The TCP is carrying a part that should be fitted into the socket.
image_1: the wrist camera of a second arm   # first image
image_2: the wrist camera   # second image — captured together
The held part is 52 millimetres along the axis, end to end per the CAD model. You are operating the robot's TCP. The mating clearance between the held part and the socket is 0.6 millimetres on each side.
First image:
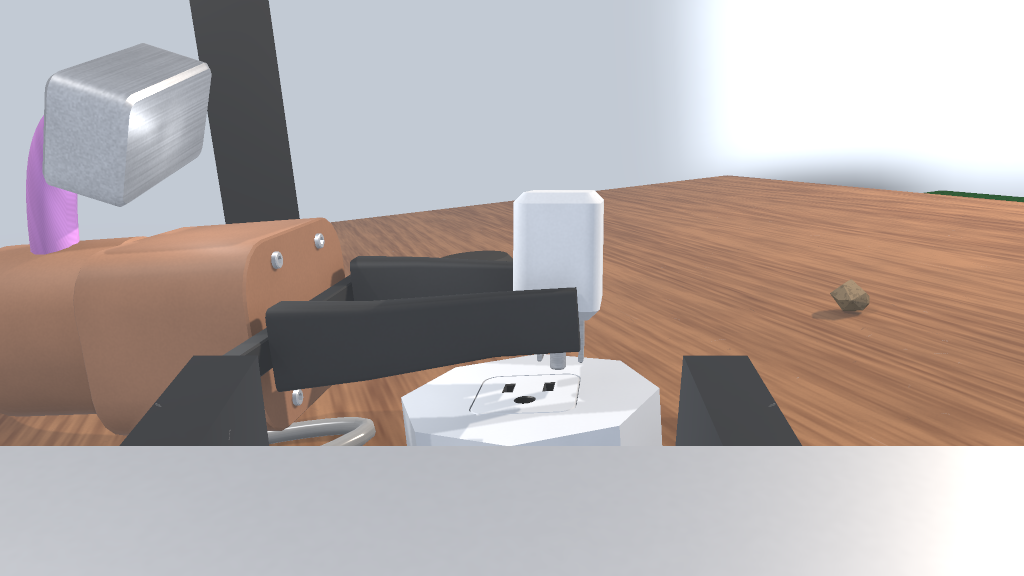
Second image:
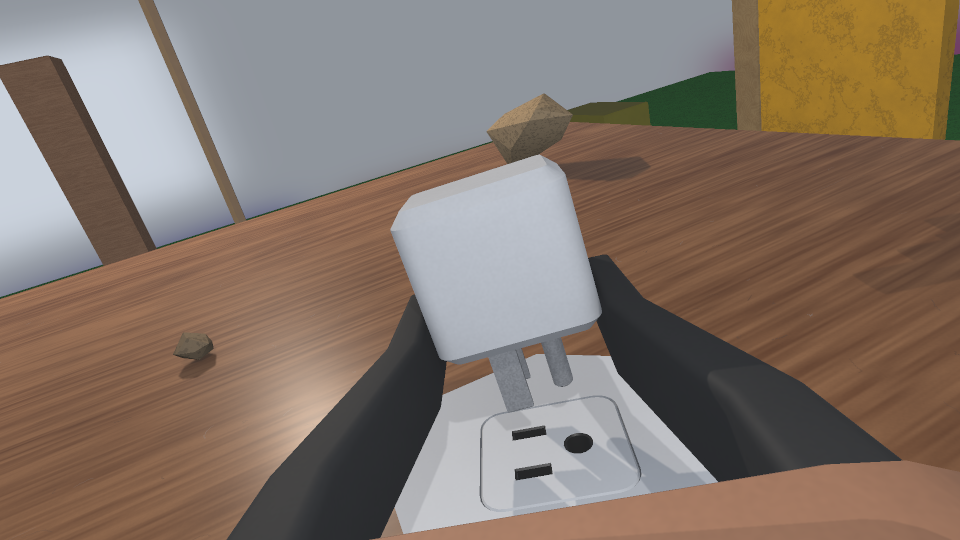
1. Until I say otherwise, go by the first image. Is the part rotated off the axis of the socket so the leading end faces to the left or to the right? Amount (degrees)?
Left, 4.9°

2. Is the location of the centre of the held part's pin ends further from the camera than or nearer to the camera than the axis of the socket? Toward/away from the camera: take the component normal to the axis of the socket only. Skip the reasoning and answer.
Nearer

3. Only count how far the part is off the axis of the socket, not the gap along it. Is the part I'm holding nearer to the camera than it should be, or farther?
It's nearer than it should be.

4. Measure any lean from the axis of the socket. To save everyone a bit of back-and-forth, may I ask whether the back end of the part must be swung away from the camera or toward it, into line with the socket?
Toward

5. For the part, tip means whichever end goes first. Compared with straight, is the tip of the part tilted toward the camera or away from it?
The tip is tilted 4.2° toward the camera.

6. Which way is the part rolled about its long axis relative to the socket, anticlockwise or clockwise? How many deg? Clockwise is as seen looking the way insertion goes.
0.0°
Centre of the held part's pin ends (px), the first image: [559, 363]
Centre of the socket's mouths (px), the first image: [527, 393]
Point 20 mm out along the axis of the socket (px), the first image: [521, 330]
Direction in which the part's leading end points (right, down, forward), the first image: [0.00, 0.99, 0.14]
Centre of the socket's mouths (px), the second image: [553, 447]
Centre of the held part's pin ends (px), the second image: [540, 388]
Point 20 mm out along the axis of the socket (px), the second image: [536, 375]
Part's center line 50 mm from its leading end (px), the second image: [476, 192]
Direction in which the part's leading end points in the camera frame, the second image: [0.31, 0.90, 0.30]
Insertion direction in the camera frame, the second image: [0.23, 0.89, 0.38]
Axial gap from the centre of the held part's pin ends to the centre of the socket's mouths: 8.9 mm
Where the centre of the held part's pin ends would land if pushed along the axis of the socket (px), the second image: [547, 417]
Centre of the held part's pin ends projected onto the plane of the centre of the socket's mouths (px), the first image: [561, 391]

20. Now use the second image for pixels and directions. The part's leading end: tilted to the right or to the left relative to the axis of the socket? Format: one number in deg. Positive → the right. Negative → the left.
4.6
